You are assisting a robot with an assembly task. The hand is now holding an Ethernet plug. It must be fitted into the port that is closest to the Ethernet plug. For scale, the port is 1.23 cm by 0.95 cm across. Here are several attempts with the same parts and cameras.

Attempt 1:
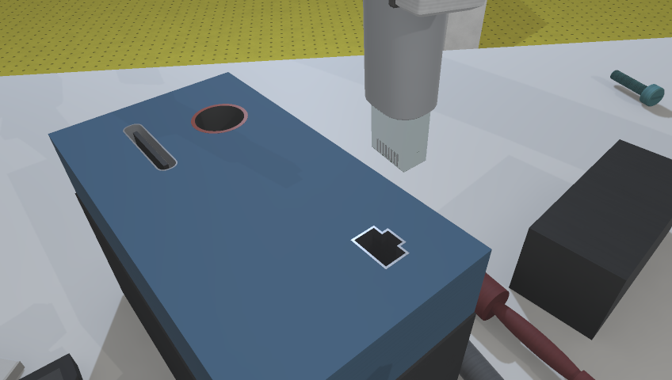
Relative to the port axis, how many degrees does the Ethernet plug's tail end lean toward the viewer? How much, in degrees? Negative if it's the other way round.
5
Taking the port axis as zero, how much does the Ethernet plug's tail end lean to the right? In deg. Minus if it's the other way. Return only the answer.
-2
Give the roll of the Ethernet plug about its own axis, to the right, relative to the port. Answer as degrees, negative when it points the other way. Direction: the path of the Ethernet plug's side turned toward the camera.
-5
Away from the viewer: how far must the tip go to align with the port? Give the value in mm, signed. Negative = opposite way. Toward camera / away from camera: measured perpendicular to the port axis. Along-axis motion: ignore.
-3.4
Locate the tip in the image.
[398, 154]

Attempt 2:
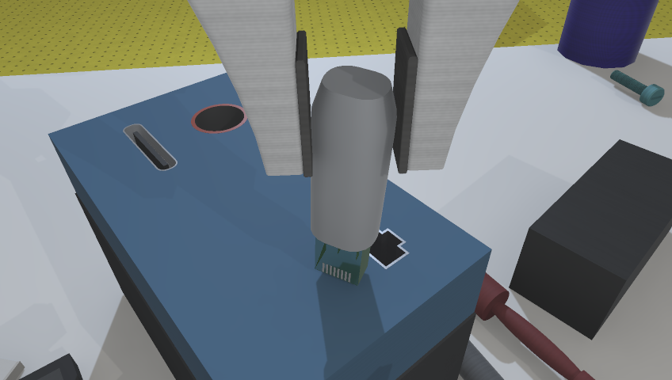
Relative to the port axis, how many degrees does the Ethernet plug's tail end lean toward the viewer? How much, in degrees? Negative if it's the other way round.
4
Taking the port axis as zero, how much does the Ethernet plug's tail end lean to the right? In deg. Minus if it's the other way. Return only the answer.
4
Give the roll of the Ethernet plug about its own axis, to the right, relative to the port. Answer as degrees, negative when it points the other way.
26
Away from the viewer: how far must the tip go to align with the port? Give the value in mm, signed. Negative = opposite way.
9.0
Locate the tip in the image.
[341, 268]

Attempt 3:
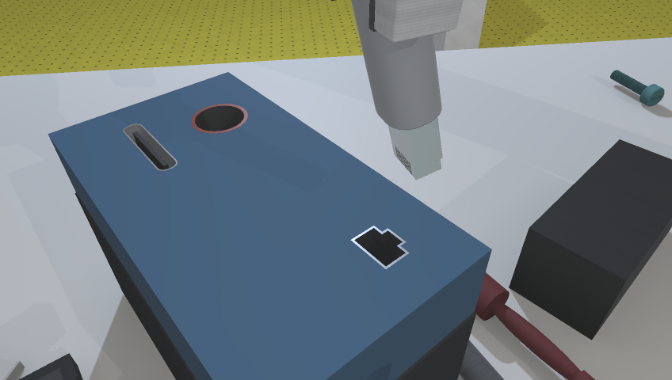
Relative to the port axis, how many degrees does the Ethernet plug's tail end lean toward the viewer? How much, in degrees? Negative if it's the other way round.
4
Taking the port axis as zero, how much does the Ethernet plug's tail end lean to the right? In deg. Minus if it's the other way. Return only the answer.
-12
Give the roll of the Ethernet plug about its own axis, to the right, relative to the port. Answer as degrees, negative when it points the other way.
-19
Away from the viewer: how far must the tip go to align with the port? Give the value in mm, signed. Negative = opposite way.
-5.4
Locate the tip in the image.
[417, 162]

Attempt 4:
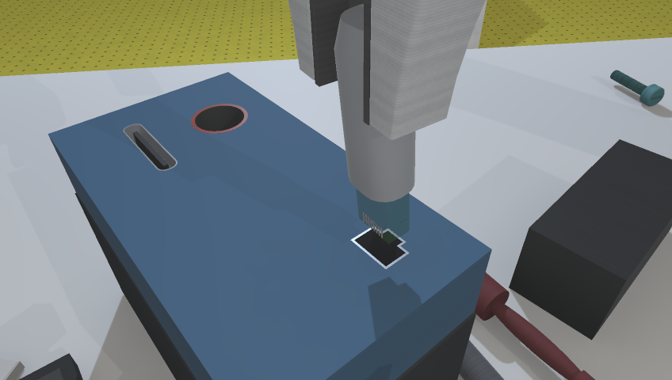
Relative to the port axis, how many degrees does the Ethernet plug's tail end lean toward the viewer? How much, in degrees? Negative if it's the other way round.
4
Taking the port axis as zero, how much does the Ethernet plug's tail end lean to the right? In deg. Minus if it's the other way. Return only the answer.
-4
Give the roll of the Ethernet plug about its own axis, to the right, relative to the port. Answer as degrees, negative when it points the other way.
-4
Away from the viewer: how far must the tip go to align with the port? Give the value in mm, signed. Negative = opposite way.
1.7
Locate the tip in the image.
[383, 224]

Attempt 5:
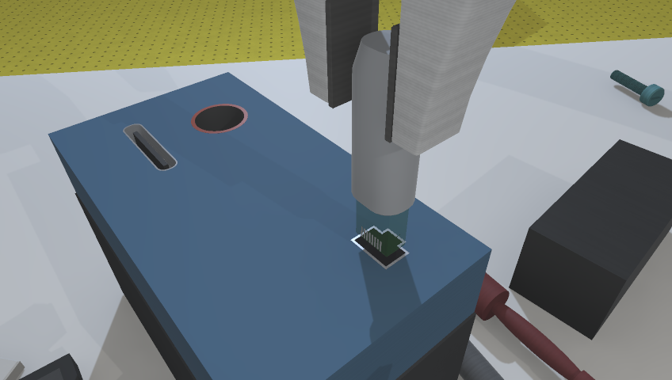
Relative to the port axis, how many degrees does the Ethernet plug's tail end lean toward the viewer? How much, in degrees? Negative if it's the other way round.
0
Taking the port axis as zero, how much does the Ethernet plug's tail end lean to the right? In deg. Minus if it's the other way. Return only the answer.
0
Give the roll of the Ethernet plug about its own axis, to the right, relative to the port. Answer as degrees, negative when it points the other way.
0
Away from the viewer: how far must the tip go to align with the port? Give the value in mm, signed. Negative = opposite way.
0.0
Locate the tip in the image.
[380, 238]

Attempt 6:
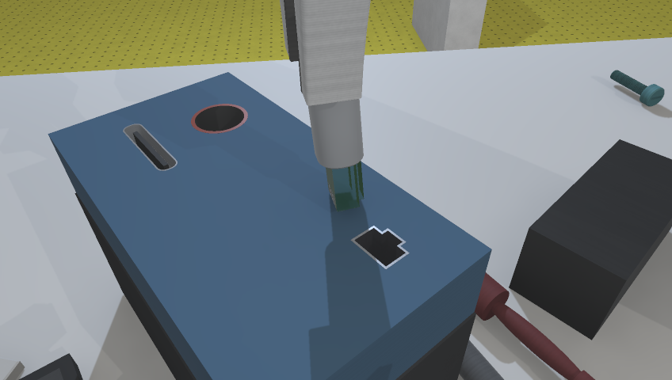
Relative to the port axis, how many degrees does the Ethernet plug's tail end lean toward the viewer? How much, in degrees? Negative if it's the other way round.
-5
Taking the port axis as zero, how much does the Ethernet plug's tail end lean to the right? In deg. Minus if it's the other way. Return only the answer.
-5
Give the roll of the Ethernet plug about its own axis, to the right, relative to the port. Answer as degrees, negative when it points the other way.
-27
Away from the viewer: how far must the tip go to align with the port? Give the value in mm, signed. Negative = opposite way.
-17.4
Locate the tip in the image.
[343, 198]

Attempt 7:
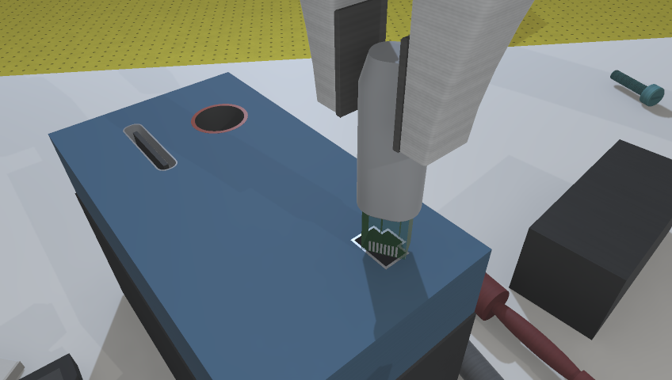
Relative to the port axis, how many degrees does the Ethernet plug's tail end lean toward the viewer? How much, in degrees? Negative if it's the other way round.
0
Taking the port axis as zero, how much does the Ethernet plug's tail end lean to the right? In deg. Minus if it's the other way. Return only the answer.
0
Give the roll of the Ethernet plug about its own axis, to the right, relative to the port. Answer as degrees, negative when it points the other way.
31
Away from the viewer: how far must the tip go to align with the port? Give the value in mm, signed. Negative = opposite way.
0.9
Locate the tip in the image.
[385, 246]

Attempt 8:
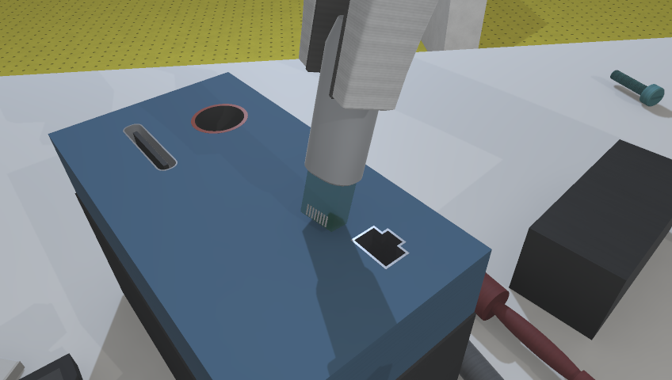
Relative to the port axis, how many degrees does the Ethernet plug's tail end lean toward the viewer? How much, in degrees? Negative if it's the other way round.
-10
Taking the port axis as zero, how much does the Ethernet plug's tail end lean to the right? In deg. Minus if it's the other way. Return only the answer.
11
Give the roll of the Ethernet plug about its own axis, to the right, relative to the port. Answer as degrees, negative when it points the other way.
9
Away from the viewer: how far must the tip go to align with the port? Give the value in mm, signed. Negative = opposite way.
-8.8
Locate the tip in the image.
[323, 218]
